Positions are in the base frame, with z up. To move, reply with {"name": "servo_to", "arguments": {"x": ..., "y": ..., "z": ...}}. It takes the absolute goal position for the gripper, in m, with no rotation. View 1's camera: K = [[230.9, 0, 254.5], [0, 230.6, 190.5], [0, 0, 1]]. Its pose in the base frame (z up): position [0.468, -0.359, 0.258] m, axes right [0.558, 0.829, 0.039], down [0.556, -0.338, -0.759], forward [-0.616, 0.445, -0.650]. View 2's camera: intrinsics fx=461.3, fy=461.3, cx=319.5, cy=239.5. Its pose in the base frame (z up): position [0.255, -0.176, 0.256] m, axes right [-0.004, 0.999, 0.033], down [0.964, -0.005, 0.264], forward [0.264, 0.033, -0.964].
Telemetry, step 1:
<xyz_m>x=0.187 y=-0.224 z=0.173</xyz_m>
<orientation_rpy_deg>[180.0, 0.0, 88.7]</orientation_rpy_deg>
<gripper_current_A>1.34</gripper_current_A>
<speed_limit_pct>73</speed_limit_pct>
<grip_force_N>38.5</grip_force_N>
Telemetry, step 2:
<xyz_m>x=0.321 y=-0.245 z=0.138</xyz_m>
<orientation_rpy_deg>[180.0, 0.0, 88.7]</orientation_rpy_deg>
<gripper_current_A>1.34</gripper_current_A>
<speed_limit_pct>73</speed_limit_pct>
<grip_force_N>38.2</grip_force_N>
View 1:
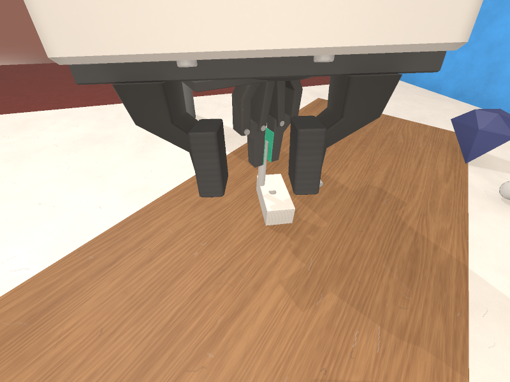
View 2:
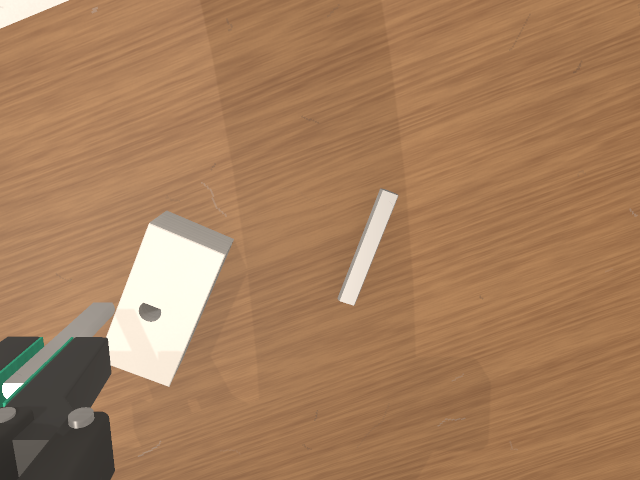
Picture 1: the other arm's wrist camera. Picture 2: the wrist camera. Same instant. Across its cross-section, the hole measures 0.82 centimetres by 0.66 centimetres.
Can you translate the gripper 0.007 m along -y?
{"name": "servo_to", "arguments": {"x": 0.321, "y": -0.252, "z": 0.138}}
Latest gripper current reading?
1.34 A
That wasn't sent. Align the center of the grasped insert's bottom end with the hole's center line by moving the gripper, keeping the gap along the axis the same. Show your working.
Now at x=0.321 y=-0.245 z=0.138
Move by x=0.006 y=0.011 z=0.000
x: 0.321 + 0.006 = 0.327
y: -0.245 + 0.011 = -0.234
z: 0.138 + 0.000 = 0.138
Final answer: {"name": "servo_to", "arguments": {"x": 0.327, "y": -0.234, "z": 0.138}}
